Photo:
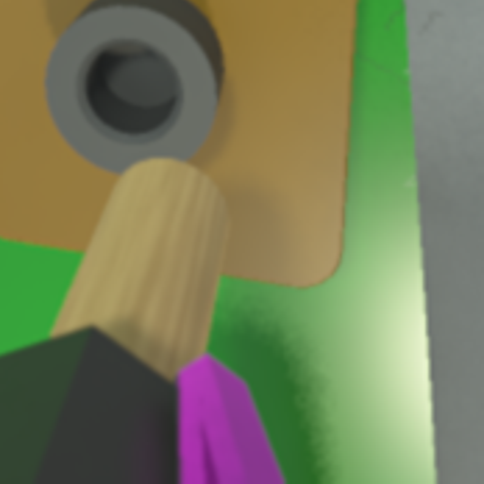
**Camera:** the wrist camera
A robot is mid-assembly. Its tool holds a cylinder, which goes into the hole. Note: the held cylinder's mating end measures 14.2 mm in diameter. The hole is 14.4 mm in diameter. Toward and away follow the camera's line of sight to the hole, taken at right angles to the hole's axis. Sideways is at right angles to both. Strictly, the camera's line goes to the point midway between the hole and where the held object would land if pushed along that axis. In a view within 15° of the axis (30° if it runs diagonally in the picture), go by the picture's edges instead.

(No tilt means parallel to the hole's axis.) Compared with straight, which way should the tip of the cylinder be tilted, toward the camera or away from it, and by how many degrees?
Away from the camera, 4.8°
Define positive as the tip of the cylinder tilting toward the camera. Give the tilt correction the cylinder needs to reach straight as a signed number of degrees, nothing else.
-4.8
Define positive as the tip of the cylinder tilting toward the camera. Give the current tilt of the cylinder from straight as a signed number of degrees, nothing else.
4.8
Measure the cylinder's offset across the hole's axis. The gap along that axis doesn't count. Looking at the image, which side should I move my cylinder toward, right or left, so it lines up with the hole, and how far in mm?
Left, 11.0 mm
